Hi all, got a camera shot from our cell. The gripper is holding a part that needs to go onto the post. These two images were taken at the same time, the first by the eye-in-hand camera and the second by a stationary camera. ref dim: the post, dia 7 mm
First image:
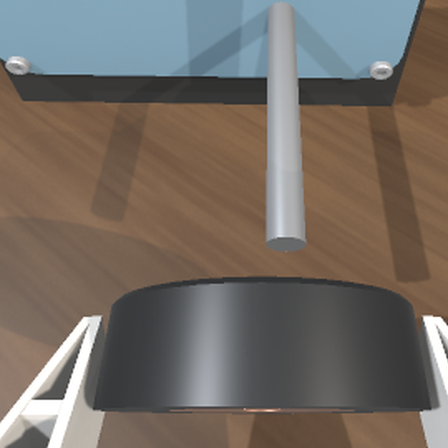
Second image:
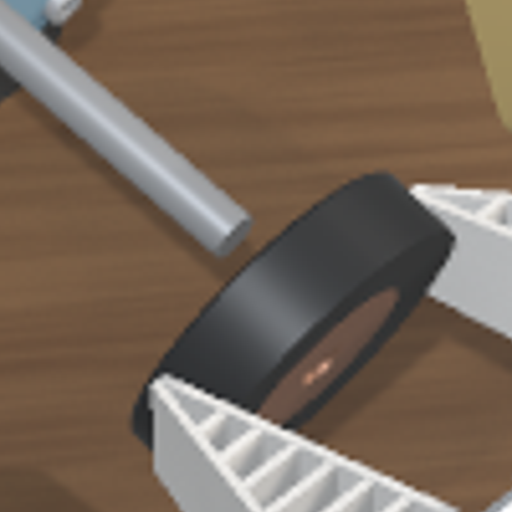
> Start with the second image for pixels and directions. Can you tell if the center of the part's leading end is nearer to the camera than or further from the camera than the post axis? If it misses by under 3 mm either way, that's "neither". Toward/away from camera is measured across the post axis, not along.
neither

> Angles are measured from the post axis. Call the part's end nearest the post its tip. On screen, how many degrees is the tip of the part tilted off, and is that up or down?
2.4°, up

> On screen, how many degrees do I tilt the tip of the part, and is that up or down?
2.4°, down

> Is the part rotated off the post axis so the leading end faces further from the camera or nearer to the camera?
nearer

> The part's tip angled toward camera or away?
toward
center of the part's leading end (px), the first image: (262, 308)
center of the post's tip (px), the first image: (286, 244)
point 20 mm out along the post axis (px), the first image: (289, 398)
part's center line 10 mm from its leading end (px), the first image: (262, 389)
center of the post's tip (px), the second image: (234, 237)
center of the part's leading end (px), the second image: (257, 302)
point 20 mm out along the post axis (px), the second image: (342, 331)
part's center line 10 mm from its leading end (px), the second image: (310, 353)
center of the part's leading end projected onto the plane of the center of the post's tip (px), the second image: (210, 261)
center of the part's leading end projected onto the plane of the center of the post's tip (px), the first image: (262, 248)

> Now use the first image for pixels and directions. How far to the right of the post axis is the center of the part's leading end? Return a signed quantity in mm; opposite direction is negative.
-4.1

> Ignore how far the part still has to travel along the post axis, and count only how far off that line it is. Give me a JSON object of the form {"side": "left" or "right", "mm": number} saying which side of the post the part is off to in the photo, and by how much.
{"side": "left", "mm": 4.1}
